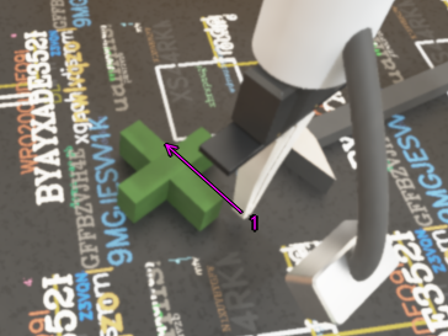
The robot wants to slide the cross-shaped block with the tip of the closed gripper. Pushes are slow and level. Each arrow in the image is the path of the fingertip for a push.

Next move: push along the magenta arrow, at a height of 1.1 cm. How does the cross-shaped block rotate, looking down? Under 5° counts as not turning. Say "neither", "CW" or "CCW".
CCW
